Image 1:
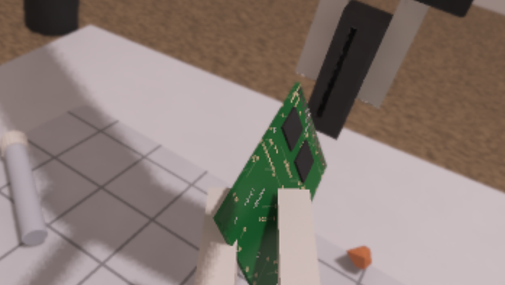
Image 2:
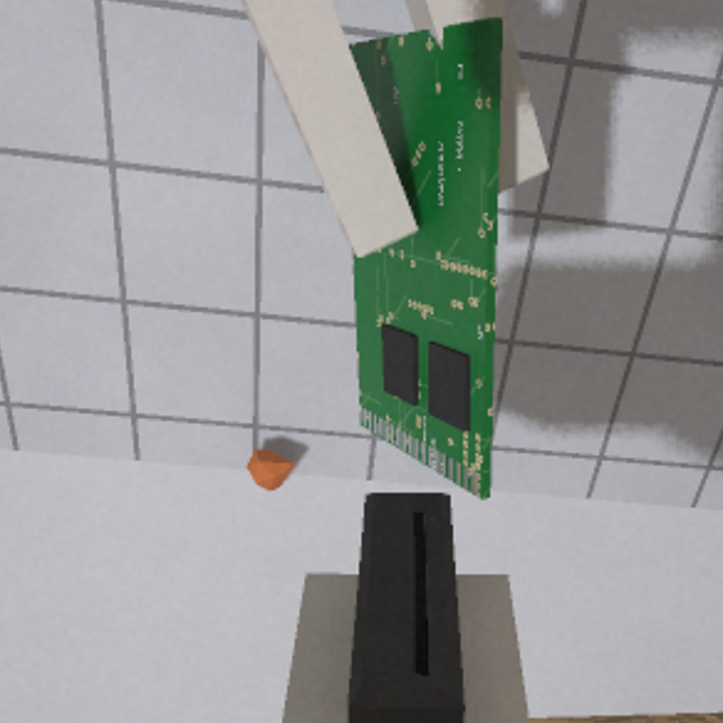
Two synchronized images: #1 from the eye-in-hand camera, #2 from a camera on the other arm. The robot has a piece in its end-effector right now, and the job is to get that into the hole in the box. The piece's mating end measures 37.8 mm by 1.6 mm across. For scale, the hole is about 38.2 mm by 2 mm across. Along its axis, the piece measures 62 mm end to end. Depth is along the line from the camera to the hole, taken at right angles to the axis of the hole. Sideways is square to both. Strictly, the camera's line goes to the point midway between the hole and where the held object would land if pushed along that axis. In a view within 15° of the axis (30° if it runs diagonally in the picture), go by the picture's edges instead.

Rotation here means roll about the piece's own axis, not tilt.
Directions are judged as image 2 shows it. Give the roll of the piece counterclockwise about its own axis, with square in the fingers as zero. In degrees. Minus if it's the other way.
21

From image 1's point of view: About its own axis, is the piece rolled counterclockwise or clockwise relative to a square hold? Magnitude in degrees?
counterclockwise, 21 degrees
